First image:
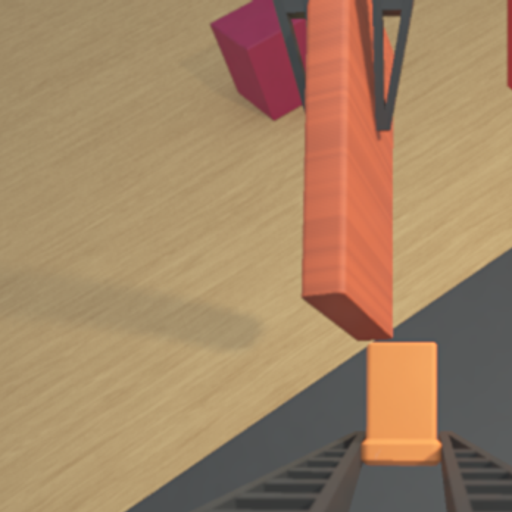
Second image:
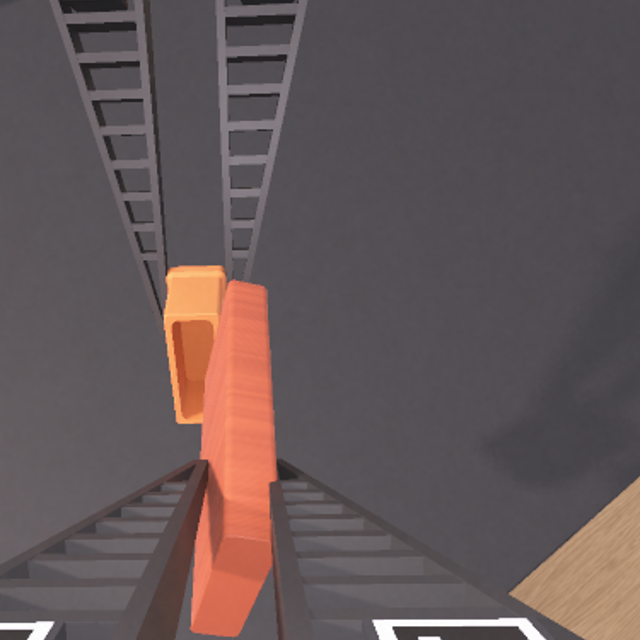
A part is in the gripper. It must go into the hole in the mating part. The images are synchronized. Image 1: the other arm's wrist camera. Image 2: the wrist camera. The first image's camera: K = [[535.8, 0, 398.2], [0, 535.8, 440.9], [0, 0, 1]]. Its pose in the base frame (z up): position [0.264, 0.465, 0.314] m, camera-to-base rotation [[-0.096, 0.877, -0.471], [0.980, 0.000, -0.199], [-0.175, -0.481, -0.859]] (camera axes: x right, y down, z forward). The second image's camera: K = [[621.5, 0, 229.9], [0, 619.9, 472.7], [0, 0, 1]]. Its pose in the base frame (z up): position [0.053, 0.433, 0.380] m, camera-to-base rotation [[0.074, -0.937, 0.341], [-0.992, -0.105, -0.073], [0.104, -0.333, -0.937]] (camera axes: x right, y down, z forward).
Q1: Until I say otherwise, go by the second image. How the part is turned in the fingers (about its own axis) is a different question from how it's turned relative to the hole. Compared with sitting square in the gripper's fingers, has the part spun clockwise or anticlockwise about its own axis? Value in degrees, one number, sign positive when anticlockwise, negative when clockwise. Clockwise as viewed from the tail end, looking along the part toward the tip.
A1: -14.7

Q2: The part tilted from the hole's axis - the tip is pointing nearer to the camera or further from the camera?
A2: nearer

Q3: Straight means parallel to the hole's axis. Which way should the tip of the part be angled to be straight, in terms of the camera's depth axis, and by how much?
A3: Away from the camera, 3.0°

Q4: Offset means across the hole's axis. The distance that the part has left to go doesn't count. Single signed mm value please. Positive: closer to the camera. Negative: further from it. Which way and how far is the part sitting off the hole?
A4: 20.5

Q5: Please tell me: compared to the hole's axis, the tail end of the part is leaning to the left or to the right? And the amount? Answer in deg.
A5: 0.6° right

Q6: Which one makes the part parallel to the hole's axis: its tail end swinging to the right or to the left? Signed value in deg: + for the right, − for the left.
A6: -0.6

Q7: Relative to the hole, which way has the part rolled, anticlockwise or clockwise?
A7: clockwise

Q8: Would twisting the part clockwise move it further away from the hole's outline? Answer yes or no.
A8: Yes
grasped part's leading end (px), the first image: (351, 320)
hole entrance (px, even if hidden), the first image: (403, 360)
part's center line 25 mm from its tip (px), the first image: (352, 235)
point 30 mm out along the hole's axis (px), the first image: (404, 266)
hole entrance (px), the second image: (196, 373)
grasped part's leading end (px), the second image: (234, 337)
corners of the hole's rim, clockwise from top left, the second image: (170, 320), (213, 319), (219, 419), (182, 419)
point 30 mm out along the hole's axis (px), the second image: (191, 426)
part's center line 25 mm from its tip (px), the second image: (233, 385)
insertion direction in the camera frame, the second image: [0.02, -0.70, 0.72]
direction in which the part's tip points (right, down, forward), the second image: [0.01, -0.73, 0.68]
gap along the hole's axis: 7.4 mm
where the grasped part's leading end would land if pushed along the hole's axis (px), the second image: (234, 325)
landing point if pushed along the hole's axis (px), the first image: (351, 346)
